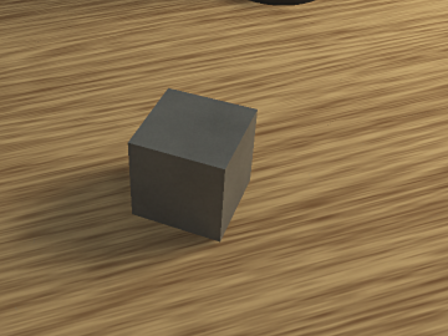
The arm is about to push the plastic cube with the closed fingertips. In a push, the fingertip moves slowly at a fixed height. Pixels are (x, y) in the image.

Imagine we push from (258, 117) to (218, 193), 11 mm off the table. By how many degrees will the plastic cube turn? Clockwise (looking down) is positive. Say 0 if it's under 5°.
38
